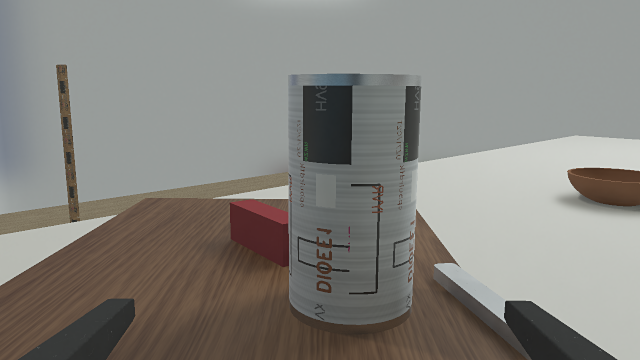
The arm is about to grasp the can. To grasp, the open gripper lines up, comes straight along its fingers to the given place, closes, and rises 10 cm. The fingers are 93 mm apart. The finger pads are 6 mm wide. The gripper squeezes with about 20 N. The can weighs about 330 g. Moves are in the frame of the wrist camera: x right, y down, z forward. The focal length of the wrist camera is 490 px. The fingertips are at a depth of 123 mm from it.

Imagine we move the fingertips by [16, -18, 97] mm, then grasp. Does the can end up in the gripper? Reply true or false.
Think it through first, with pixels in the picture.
Open fingertips: [251, 211] and [459, 213]
Their height above the table: 61 mm
Way in: clear.
Between the pads: nothing. They close 4 mm short of it.
Answer: false

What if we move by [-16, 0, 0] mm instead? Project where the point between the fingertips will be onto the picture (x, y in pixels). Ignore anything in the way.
[255, 308]

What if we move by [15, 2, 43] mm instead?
[365, 280]
